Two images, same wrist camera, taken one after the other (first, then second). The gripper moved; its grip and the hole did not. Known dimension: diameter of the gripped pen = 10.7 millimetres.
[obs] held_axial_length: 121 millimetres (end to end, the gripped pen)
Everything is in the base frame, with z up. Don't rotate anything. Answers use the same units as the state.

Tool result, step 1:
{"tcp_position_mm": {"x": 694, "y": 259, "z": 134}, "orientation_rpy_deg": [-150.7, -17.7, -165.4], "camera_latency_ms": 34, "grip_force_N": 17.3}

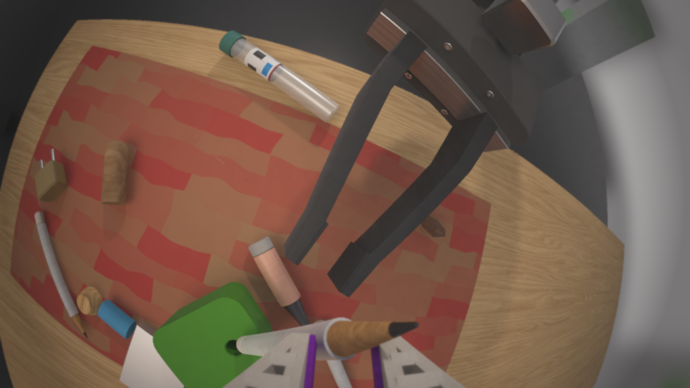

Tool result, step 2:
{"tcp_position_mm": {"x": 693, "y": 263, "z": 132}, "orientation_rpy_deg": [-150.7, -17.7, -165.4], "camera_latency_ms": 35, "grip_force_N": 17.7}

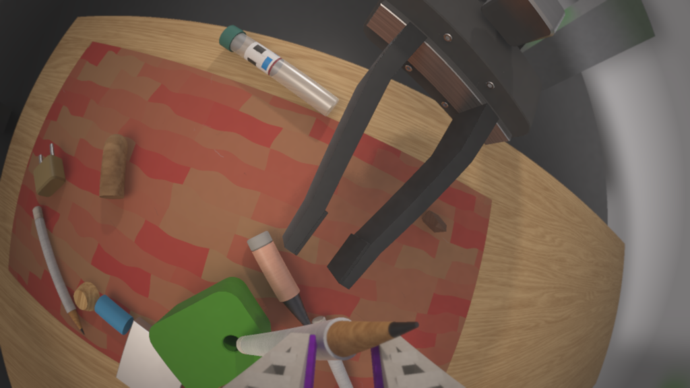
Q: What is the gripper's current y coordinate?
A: 263 mm
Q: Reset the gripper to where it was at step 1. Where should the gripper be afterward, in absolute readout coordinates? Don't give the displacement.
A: {"x": 694, "y": 259, "z": 134}
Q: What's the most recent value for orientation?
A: [-150.7, -17.7, -165.4]
